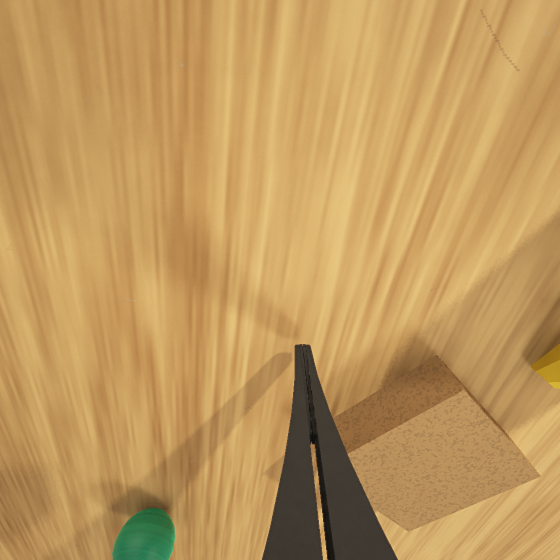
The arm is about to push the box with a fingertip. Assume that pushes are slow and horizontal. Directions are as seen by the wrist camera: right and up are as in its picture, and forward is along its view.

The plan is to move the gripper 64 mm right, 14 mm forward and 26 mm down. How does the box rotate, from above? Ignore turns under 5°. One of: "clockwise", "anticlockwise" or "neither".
clockwise

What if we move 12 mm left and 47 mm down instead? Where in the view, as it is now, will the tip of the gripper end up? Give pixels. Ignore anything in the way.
[276, 453]
